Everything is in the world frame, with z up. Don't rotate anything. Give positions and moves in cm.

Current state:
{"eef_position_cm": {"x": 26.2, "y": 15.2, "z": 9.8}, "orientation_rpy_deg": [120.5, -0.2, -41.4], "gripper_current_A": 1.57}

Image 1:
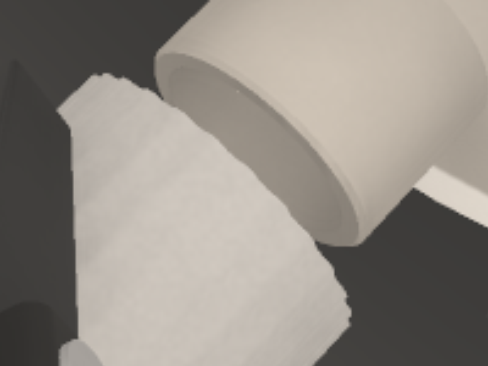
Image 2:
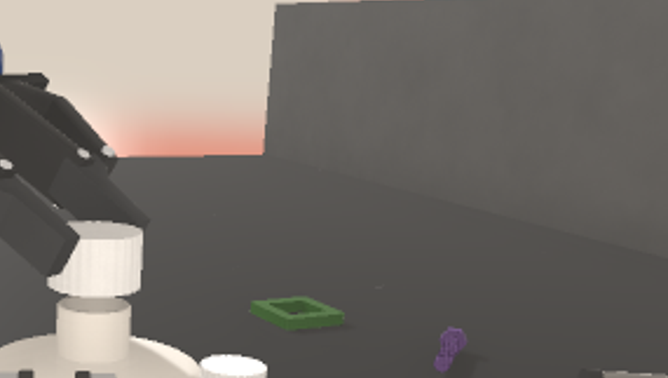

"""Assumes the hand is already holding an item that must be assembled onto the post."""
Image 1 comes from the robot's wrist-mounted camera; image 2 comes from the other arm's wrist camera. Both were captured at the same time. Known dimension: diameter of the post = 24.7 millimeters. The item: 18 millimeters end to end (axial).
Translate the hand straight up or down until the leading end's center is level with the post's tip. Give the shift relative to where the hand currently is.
{"x": 0.0, "y": 0.0, "z": -0.6}
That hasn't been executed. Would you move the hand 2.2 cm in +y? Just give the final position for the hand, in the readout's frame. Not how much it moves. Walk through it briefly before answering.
Now at {"x": 26.2, "y": 15.2, "z": 9.8}
Move by {"x": 0.0, "y": 2.2, "z": 0.0}
x: 26.2 + 0.0 = 26.2
y: 15.2 + 2.2 = 17.4
z: 9.8 + 0.0 = 9.8
Final answer: {"x": 26.2, "y": 17.4, "z": 9.8}
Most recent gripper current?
1.57 A
